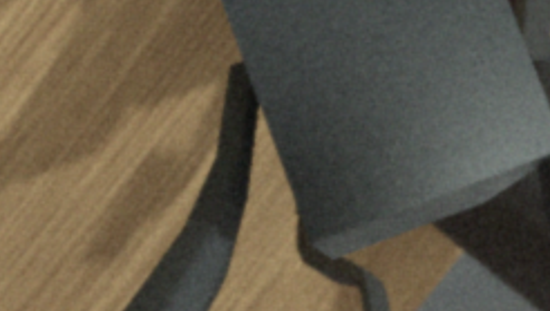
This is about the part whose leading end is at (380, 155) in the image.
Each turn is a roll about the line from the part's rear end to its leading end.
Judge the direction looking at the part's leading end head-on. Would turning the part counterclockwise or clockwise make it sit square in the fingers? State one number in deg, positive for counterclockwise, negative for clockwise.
+21

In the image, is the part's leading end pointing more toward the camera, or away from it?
away

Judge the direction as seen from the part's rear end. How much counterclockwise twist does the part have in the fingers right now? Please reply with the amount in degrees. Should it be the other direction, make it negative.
+21

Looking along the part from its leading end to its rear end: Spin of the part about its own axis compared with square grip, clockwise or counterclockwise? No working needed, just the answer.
clockwise

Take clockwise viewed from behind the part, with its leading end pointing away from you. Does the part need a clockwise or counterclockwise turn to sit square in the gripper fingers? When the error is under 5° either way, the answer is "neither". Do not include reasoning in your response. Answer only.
clockwise
